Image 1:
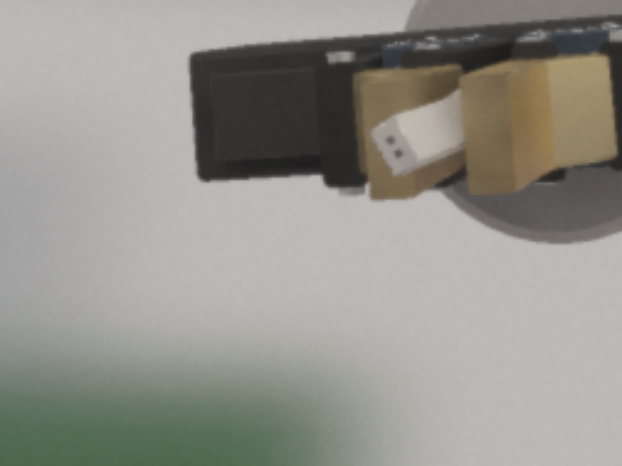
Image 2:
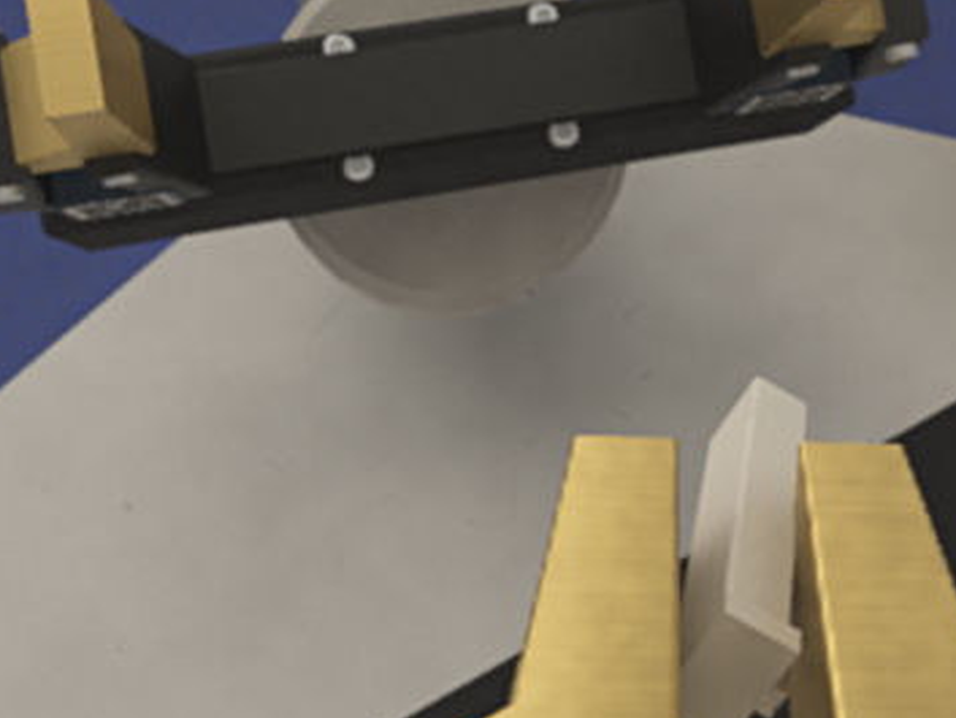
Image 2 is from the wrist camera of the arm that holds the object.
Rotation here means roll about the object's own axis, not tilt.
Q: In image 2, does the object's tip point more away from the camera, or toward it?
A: Away

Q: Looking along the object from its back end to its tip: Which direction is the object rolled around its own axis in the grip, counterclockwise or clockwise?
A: Clockwise

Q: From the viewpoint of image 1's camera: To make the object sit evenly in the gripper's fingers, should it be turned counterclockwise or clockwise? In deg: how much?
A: Clockwise, 29°
